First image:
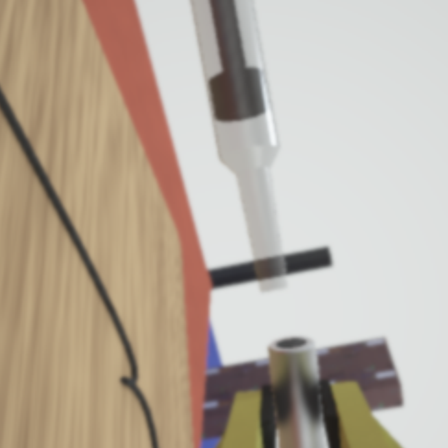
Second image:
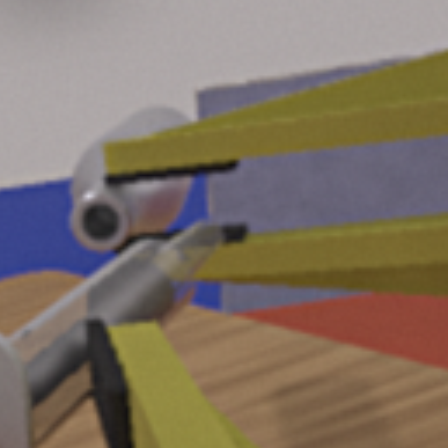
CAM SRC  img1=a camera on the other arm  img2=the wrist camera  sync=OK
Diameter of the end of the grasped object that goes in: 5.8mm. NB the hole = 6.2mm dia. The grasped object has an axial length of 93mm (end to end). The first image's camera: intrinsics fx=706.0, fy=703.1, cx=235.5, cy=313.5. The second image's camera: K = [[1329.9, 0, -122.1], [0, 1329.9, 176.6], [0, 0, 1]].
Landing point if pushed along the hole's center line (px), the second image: (210, 221)
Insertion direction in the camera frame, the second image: [0.27, -0.10, 0.96]
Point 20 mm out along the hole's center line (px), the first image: (280, 243)
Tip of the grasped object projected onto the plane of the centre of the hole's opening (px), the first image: (283, 375)
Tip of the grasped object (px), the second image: (207, 235)
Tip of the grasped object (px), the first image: (274, 290)
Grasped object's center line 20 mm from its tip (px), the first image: (253, 172)
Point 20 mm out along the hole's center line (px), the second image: (85, 241)
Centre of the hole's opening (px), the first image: (291, 343)

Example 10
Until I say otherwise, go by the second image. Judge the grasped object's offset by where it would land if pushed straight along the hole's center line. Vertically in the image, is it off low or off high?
High

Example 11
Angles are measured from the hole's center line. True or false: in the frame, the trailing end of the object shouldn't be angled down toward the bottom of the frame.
True

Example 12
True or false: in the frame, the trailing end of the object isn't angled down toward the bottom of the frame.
False

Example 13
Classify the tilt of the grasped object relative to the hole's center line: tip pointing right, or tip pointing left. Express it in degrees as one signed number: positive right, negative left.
14

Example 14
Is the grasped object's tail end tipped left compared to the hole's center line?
Yes
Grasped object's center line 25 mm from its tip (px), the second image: (152, 282)
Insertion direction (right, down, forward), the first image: [0.12, 0.95, 0.28]
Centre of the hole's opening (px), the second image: (100, 222)
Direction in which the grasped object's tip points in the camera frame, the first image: [0.18, 0.98, 0.01]

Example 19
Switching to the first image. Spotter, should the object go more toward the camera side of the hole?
No

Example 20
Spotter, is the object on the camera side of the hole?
Yes
